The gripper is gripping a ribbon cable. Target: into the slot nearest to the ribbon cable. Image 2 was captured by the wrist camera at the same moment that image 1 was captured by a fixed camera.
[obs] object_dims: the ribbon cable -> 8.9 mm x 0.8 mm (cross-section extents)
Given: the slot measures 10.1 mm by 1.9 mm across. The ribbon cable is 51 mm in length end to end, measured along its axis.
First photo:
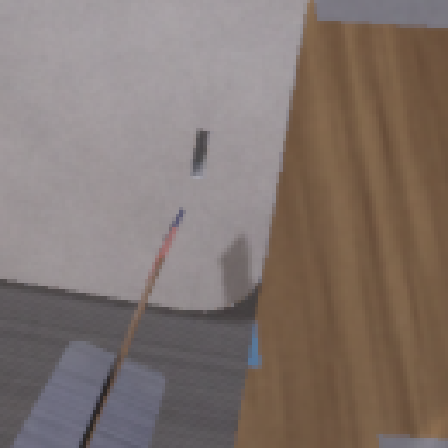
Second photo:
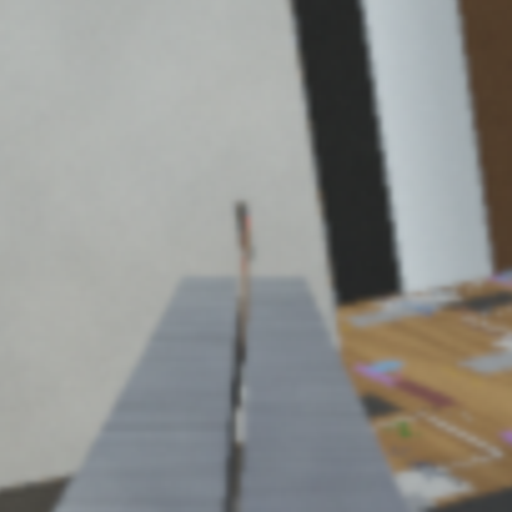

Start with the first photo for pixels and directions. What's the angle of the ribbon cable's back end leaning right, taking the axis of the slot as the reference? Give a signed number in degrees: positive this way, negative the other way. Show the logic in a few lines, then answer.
Tip at (174, 224)
30 mm back along its center line: (116, 369)
If it were straight, that would be at (153, 353)
The difference has a component of 35.2 px left
At about 6.58 px/mm, that's 35.2 / 6.58 = 5.3 mm
Its back end leans asin(5.3 / 30) = 10° that way, so its tip points right
Final answer: -10
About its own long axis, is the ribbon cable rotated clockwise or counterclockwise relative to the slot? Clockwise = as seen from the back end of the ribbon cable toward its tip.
Clockwise
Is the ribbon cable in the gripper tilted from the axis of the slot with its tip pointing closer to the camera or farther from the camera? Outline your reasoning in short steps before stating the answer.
Tip at (174, 224)
30 mm back along its center line: (116, 369)
If it were straight, that would be at (153, 353)
The difference has a component of 27.2 px farther from the camera
At about 4.74 px/mm, that's 27.2 / 4.74 = 5.7 mm
Its back end leans asin(5.7 / 30) = 11° that way, so its tip points closer to the camera
Final answer: Closer
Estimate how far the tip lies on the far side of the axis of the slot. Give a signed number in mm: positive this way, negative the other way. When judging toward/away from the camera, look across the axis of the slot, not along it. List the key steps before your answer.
Tip at (174, 224), slot at (200, 154)
Gap along the axis ≈ 20.5 mm
Pushed straight in, it lands at (187, 143)
Its miss has a component of 8.8 px closer to the camera
Scale that way ≈ 4.6 px/mm
Offset = 8.8 / 4.6 = 1.9 mm
Final answer: -1.9
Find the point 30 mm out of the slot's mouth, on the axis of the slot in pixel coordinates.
(182, 274)
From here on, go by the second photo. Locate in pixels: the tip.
(246, 236)
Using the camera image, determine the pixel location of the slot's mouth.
(244, 233)
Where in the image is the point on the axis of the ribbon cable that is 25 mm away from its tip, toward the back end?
(244, 294)
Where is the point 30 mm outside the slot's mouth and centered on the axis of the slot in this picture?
(274, 253)
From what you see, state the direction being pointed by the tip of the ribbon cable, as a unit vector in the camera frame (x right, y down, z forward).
[0.00, -0.30, 0.95]
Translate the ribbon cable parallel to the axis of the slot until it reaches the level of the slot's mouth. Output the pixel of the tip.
(228, 224)
